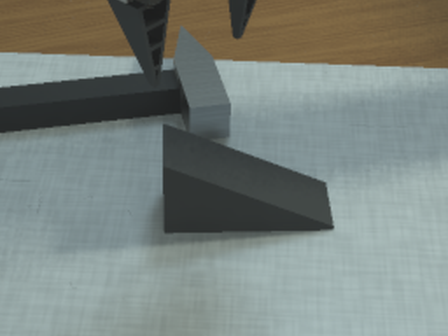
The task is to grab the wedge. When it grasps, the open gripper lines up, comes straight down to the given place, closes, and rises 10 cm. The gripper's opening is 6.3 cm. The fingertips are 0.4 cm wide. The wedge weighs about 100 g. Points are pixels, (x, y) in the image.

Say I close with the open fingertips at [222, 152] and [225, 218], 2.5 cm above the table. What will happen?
It's held firmly, and lifts cleanly.
